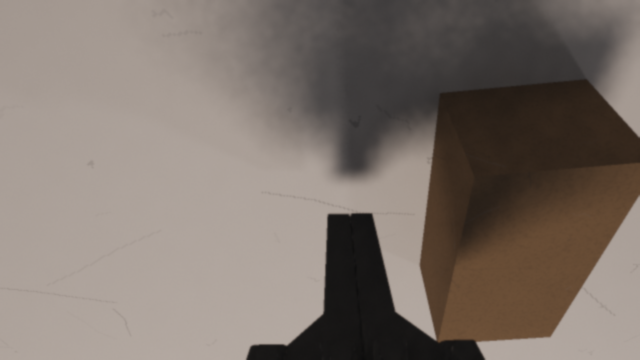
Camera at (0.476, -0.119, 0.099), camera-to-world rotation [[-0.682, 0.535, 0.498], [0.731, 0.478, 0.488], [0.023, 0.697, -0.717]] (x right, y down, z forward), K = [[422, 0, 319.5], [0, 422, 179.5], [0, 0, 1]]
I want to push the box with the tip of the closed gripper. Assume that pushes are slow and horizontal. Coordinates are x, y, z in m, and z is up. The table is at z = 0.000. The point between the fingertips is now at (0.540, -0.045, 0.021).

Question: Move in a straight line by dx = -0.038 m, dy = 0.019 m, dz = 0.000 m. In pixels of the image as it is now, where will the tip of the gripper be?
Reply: (497, 195)

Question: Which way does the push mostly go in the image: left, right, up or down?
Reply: right

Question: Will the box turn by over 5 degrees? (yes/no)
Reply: yes
